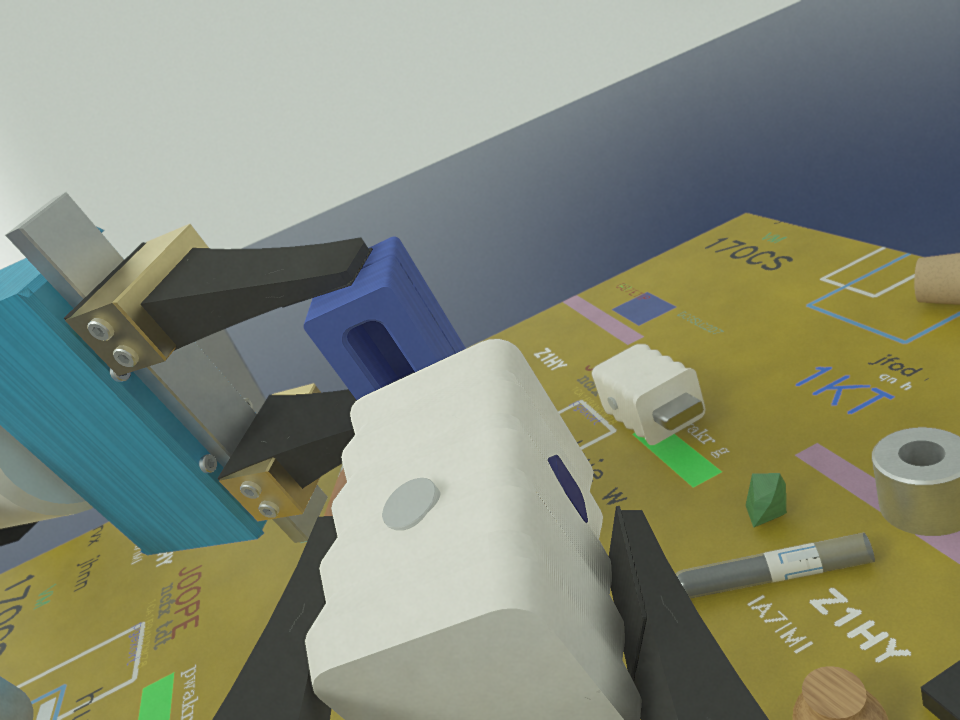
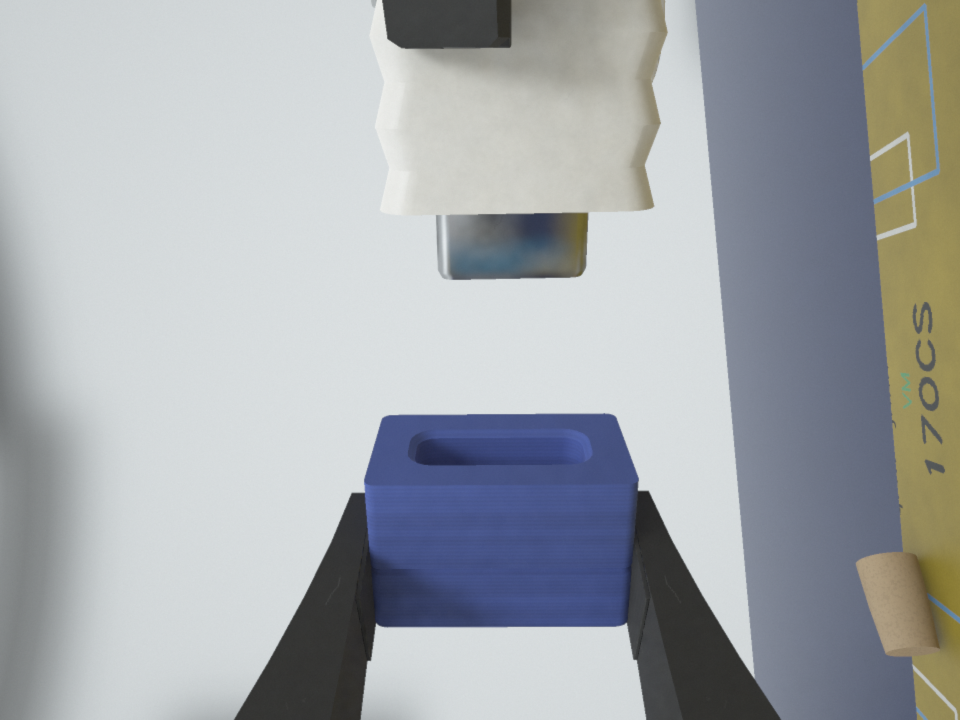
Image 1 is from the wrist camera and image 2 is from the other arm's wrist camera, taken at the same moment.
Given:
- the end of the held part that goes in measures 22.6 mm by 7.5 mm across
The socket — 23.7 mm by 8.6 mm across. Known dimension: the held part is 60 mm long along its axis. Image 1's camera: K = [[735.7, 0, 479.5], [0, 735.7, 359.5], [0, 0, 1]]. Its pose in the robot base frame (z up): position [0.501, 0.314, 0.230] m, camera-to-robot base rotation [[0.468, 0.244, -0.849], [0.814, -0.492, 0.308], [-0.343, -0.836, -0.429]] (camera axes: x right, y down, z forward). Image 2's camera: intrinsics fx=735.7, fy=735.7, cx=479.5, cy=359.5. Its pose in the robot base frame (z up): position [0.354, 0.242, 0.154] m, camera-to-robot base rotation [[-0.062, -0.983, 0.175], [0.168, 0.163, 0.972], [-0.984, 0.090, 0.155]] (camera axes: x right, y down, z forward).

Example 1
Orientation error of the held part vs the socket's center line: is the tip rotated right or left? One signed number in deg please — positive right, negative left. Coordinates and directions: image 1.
0
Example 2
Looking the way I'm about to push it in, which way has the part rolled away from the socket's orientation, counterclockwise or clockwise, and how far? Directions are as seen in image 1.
Counterclockwise, 2°.
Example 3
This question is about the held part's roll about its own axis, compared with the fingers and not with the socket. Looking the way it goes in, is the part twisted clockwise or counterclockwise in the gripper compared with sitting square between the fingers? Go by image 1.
It's twisted counterclockwise in the gripper.
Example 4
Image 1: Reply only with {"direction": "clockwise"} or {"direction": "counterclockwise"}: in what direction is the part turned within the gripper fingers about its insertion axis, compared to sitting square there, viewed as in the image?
{"direction": "counterclockwise"}
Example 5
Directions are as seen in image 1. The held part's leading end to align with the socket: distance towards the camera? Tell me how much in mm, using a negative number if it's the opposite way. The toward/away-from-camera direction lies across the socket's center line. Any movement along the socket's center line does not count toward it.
-7.9
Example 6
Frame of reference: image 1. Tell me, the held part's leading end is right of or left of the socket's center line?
right
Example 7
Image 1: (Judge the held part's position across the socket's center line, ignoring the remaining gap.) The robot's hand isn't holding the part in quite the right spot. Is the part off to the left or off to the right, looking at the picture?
It's off to the right.
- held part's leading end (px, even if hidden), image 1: (475, 403)
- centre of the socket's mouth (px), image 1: (388, 369)
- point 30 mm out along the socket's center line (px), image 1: (375, 467)
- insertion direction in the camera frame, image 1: [-0.02, -0.57, 0.82]
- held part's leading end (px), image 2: (511, 272)
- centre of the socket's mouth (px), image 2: (499, 446)
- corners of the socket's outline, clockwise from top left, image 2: (418, 432), (580, 431), (588, 460), (412, 462)
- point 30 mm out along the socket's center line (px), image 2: (499, 235)
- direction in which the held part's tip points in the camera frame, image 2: [0.01, 0.93, 0.37]
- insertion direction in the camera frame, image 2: [0.01, 0.93, 0.37]
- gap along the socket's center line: 20.0 mm
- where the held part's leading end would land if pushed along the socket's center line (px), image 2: (510, 390)
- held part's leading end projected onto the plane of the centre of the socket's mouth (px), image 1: (473, 343)
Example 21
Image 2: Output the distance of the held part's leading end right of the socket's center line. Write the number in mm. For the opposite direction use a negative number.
+1.6
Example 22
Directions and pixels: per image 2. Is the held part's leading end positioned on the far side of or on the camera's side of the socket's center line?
far side
